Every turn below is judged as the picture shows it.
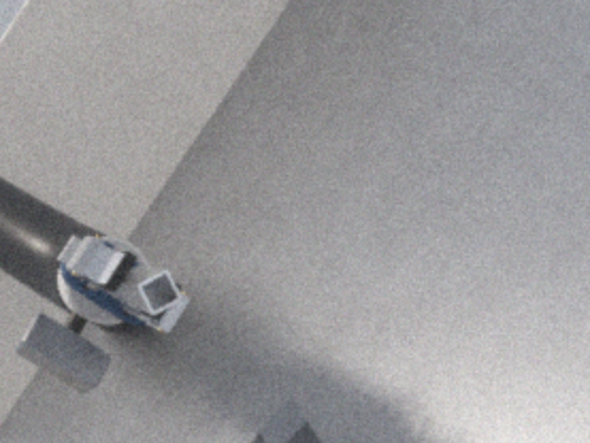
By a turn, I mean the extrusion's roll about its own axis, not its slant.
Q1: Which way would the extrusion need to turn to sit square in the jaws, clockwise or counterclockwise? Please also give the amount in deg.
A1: Counterclockwise, 29 degrees
